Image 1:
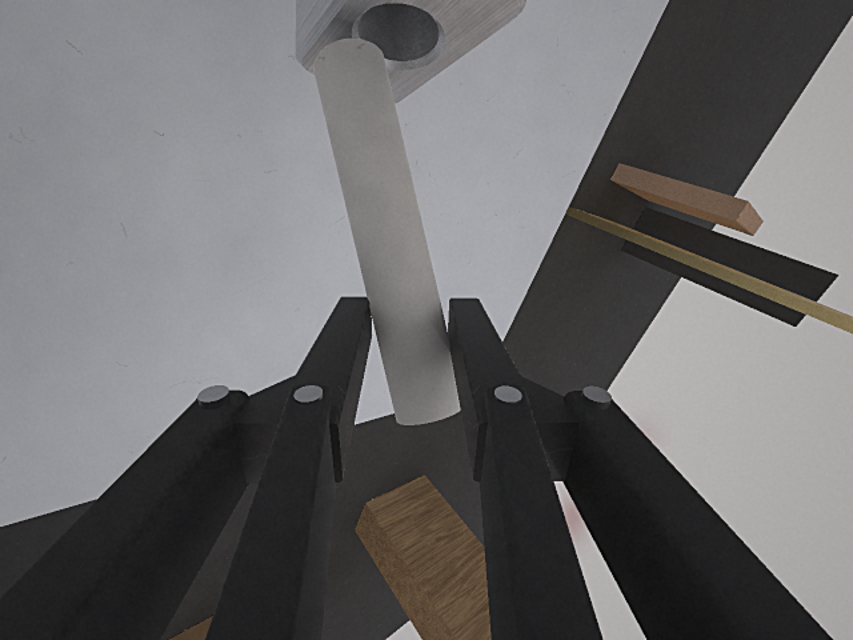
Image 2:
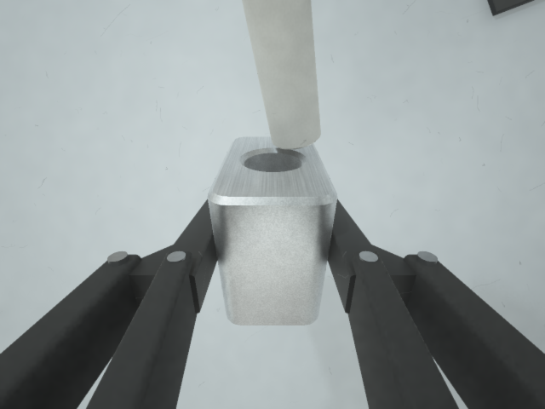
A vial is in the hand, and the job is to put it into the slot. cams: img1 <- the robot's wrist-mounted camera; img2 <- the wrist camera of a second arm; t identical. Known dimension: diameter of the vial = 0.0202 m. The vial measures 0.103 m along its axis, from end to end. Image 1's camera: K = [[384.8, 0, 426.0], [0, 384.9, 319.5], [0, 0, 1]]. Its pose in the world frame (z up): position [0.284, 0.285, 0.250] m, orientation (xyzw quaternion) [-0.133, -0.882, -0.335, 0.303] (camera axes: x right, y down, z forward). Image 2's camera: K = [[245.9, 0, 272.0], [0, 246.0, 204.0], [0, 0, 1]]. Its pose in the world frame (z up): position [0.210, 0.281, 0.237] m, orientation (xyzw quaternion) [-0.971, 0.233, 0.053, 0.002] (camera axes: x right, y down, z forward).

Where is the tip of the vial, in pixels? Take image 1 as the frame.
x=348, y=61
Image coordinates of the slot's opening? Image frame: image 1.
x=398, y=40
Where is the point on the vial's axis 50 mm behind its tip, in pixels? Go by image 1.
x=388, y=234
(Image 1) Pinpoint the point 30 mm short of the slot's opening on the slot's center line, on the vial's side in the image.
x=397, y=149
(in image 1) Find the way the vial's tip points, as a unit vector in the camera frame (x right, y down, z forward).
[-0.23, -0.97, -0.03]
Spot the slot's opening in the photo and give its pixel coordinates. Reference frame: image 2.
x=273, y=158
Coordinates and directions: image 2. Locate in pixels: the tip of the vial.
x=296, y=138
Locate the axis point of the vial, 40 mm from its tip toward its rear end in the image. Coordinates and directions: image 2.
x=279, y=20
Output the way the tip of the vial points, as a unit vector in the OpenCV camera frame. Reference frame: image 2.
[0.19, 0.76, 0.62]
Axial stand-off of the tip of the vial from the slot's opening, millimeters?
4.4 mm
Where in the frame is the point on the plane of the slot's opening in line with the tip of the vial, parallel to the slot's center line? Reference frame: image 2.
x=295, y=149
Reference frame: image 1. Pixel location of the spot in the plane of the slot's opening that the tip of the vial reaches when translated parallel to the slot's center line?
x=348, y=46
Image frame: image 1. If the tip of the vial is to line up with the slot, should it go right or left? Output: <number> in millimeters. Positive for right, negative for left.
13.9
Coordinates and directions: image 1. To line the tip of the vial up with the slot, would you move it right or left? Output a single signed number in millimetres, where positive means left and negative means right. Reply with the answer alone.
-13.9
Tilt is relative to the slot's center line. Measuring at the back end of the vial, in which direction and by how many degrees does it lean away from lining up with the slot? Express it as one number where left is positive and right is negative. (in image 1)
-14°
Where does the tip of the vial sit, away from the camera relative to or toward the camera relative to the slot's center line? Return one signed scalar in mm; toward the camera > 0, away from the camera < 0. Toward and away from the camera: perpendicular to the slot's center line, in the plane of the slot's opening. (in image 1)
-4.4
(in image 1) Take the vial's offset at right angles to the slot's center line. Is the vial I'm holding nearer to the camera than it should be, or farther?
It's farther than it should be.
